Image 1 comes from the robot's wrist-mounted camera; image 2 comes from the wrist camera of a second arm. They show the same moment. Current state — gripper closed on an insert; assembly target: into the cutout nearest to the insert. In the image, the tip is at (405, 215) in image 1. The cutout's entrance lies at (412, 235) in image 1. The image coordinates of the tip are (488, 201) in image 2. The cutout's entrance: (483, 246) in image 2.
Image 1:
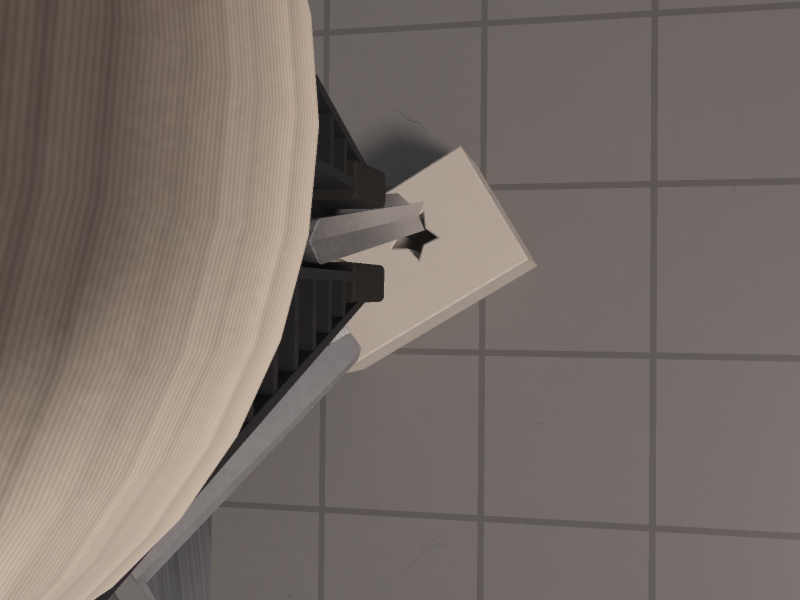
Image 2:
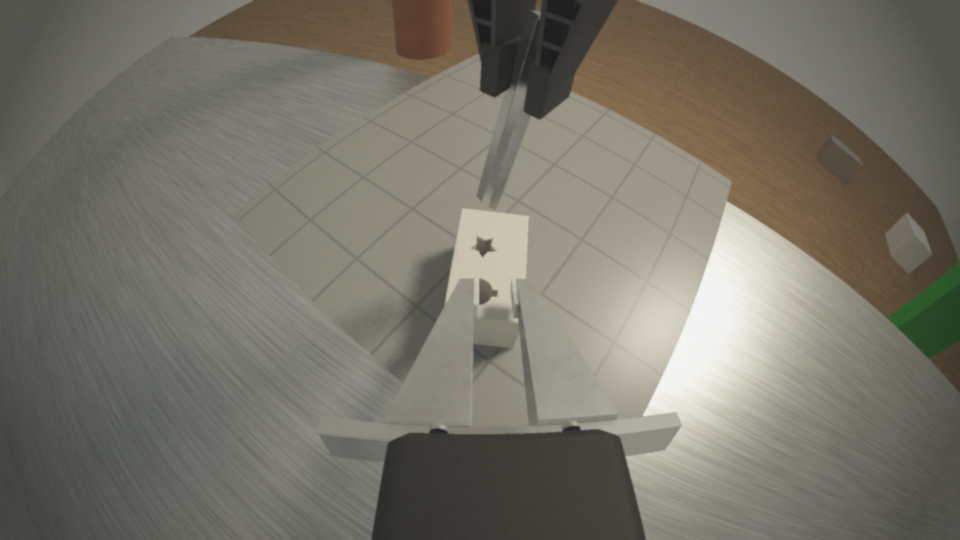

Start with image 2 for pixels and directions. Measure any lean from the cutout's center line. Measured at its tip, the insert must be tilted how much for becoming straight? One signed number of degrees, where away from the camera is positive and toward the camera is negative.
-4°
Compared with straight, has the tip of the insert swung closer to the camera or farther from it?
farther
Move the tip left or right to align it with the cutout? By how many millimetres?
0 mm
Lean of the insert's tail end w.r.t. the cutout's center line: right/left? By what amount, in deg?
8° right
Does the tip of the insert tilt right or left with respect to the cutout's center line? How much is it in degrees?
8° left
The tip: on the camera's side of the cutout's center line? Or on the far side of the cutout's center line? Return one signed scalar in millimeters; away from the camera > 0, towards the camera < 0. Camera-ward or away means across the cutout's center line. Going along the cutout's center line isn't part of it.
5
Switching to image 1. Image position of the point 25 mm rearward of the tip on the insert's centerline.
(383, 220)
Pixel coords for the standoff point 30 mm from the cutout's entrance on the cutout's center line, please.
(388, 225)
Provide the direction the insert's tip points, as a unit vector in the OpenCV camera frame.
[0.20, -0.13, 0.97]
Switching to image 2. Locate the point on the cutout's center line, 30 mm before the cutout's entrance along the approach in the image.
(487, 207)
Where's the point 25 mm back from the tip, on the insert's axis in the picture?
(499, 164)
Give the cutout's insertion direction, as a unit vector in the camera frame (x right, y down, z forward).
[-0.05, 0.52, 0.85]
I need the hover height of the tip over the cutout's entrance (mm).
29
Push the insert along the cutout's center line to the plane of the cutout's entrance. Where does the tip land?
(484, 238)
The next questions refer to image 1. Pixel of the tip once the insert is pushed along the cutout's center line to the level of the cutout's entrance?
(427, 226)
